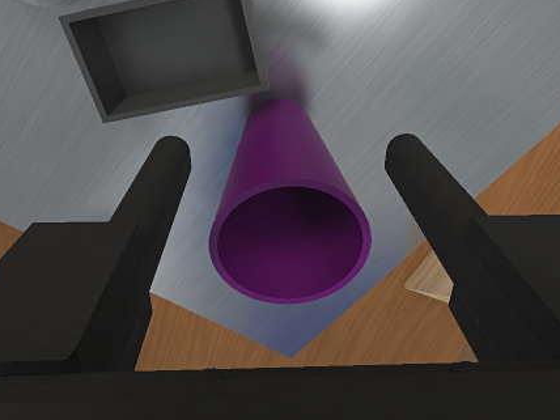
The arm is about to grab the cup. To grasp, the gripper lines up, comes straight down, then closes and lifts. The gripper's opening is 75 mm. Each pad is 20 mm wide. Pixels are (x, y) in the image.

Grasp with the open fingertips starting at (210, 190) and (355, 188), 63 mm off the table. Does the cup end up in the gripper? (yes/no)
yes
